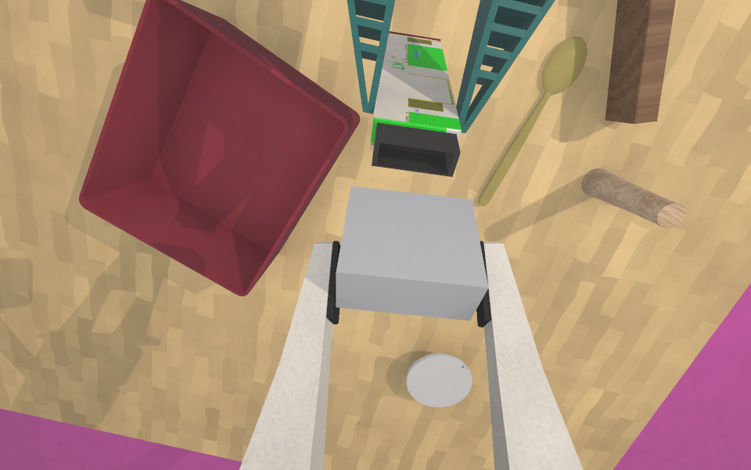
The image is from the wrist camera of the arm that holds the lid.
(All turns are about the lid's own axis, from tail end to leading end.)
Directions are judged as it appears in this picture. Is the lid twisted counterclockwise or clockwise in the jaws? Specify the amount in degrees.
9° clockwise
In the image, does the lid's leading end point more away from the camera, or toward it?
away
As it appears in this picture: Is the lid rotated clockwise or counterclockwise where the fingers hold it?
clockwise
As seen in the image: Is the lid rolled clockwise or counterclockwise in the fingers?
clockwise
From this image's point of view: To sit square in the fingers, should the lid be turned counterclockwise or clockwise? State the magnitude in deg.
9° counterclockwise
